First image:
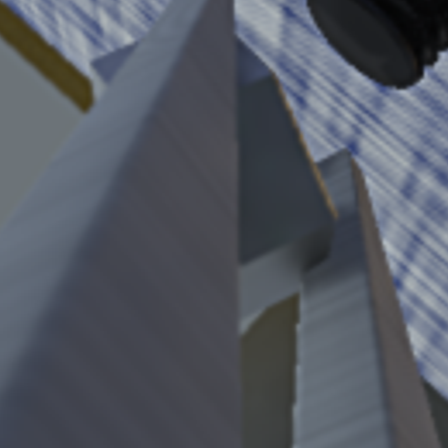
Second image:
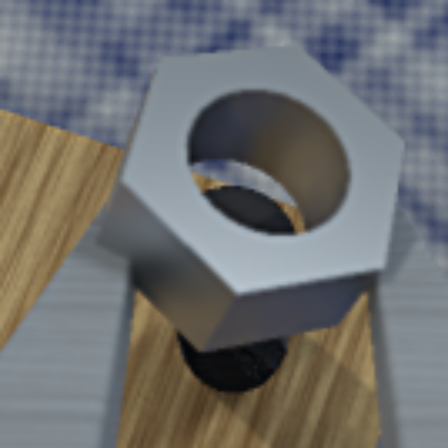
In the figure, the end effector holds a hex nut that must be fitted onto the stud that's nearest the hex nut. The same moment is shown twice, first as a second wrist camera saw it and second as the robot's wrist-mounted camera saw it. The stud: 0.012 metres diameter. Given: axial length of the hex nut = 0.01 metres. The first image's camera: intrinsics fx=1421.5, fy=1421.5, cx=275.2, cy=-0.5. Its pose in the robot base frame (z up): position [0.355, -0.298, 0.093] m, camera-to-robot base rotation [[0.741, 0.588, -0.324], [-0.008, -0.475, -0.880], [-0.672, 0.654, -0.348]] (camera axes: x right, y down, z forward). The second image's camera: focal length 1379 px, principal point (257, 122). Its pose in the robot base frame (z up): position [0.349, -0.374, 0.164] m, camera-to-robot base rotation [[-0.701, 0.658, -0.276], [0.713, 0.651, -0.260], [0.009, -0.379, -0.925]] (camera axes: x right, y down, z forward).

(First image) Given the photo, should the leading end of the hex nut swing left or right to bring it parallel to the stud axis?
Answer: Left

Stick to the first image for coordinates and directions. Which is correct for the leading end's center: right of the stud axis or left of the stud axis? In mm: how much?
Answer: Right, 0.8 mm

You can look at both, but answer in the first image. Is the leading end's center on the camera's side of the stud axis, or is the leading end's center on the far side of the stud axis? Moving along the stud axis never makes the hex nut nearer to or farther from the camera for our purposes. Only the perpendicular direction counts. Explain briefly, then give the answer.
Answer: The first image: leading end at (271, 142), stud at (357, 38)
The second image: leading end at (230, 227), stud at (230, 247)
Let g be the gap along the axis, d the offset away from the first image's camera, and s the offset to the right in the first image
s ≈ 0.8 mm
In the first image it looks 10.2 mm out along the axis: 0.93 g + 0.37 d = 10.2
In the second image it looks 1.5 mm out along the axis: 0.29 g + 0.85 d - 0.43 s = 1.5
Solving: g = 11.7 mm, d = -1.8 mm
So: Camera's side
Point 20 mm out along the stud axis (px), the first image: (182, 216)
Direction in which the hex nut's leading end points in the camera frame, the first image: [0.88, -0.39, 0.28]
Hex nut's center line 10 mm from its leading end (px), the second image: (268, 161)
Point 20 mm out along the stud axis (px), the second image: (228, 166)
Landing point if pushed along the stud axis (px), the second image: (232, 269)
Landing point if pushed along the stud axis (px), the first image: (370, 39)
